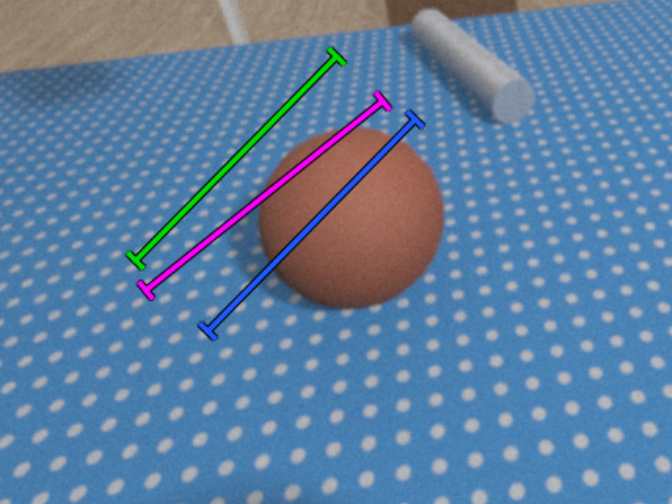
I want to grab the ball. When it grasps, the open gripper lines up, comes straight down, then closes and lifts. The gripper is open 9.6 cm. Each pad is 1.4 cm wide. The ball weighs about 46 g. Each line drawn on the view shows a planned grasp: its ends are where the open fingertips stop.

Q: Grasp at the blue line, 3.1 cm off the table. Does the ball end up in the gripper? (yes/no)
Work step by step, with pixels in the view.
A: Open fingertips: (207, 331) and (415, 119)
Way in: clear.
The fingers overlap it by 2.1 cm from their tips.
Width at the pads: 5.0 cm
Once gripped, the pads press on it about 10° from head-on.
Weight: about 46 g
Center of mass: (354, 216), 0.5 cm horizontally from the middle of where it's gripped
The pads can hold that.
Answer: yes
